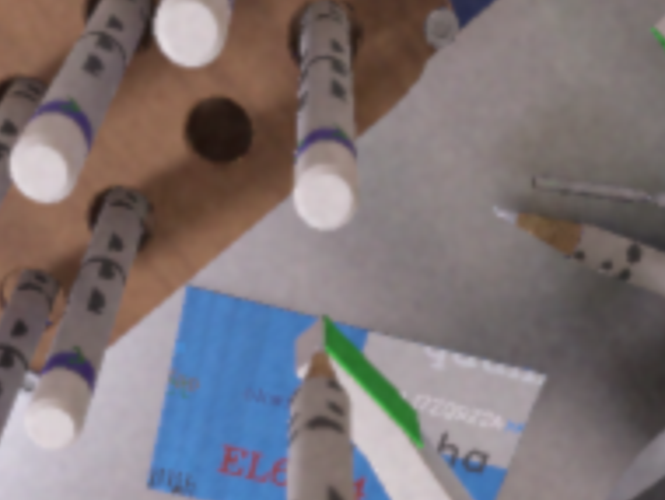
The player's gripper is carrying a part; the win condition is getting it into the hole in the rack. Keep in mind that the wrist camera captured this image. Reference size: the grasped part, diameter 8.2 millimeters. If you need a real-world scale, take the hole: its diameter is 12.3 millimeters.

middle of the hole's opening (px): [219, 132]
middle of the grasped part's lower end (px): [320, 344]
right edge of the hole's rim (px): [252, 137]
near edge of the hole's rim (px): [221, 97]
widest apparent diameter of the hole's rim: 71 px
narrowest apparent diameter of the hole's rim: 66 px
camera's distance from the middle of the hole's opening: 25.6 cm
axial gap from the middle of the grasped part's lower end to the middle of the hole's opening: 70 mm
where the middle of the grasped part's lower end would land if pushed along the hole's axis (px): [320, 184]
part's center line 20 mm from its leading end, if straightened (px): [320, 409]

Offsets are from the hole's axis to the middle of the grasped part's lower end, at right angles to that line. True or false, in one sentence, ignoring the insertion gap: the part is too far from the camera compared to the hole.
True, it is too far from the camera.

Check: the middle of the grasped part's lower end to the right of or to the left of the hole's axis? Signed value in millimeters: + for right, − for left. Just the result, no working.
19

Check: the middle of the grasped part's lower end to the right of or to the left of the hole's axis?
right
